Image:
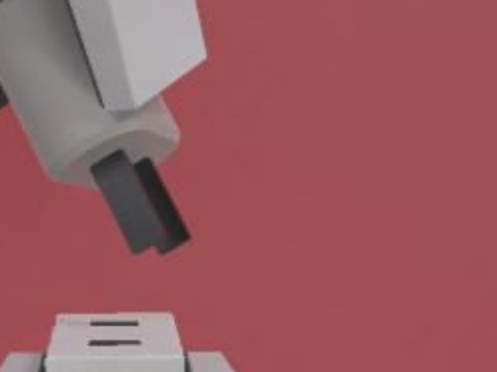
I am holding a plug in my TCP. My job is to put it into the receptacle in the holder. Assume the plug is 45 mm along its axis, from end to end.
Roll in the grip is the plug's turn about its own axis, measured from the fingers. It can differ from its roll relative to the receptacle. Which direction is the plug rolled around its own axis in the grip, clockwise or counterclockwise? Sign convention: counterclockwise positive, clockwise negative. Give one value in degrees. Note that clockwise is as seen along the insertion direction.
21
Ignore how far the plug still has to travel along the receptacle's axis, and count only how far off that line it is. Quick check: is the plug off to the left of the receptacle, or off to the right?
It's off to the right.
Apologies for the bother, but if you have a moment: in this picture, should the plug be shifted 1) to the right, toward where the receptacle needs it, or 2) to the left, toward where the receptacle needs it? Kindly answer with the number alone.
2
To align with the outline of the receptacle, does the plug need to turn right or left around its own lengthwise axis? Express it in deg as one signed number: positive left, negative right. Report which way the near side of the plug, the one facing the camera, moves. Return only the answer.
-19
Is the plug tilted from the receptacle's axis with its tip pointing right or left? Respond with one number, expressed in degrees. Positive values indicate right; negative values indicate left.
26
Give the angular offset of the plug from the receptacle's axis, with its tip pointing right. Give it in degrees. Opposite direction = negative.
26
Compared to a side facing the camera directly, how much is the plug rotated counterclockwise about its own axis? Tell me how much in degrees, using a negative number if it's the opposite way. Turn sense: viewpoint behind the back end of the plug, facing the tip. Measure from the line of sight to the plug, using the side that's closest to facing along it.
-16
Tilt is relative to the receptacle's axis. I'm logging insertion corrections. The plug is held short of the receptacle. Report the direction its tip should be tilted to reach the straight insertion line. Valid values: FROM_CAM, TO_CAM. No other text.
FROM_CAM
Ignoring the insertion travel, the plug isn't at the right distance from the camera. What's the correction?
Bring it closer to the camera.
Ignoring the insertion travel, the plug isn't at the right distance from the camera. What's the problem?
It's too far from the camera.
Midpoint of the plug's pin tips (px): x=164, y=247
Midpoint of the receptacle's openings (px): x=114, y=332
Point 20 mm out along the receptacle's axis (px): x=113, y=212
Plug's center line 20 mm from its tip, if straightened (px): x=164, y=124
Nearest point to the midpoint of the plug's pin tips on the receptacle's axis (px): x=114, y=249
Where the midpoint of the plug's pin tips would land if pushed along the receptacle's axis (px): x=164, y=329
